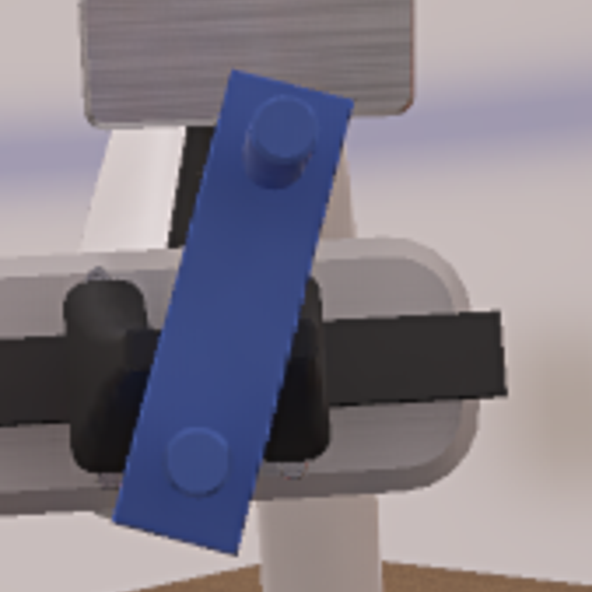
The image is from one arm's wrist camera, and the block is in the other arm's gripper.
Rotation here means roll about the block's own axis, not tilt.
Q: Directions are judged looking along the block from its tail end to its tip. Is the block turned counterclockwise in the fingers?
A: Yes
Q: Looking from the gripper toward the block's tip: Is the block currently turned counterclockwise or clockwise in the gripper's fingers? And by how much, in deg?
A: Counterclockwise, 18°
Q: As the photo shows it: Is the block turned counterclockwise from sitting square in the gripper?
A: No
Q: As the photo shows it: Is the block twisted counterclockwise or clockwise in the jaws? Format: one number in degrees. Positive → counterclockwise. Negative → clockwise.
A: -18
